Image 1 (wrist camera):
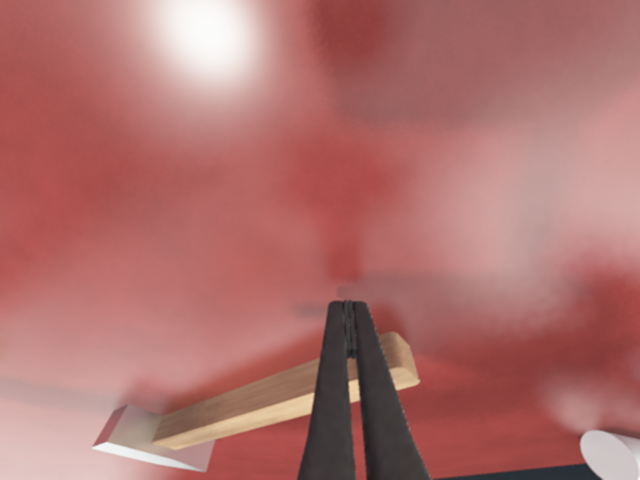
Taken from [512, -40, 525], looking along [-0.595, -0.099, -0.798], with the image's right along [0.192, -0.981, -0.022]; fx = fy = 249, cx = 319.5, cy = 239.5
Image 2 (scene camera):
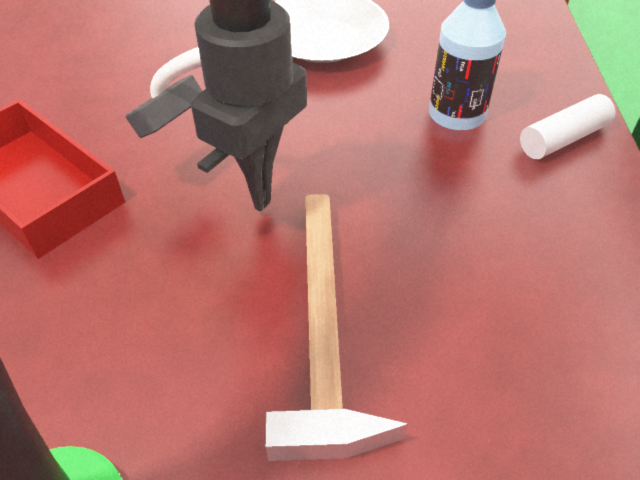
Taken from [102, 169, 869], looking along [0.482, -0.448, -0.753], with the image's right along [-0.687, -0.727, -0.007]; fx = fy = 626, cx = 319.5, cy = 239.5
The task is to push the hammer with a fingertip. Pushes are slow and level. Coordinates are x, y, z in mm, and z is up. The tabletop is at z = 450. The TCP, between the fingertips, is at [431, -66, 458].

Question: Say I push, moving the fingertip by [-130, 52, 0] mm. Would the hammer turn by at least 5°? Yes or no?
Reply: Yes
